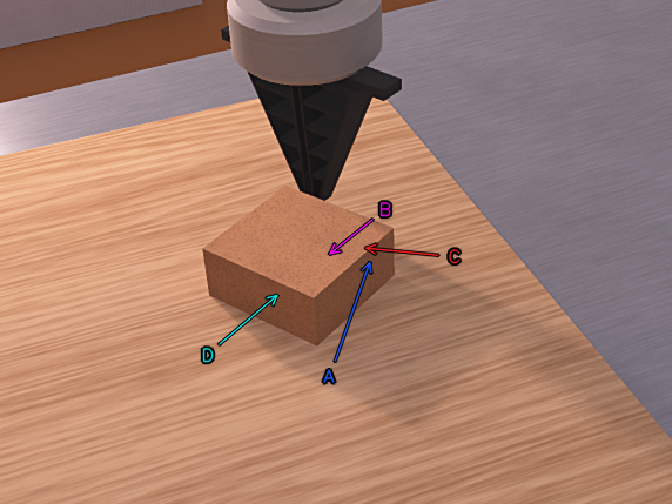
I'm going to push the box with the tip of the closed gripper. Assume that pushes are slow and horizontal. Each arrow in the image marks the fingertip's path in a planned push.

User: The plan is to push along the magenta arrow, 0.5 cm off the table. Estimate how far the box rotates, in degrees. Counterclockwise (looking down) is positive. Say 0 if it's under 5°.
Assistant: 0
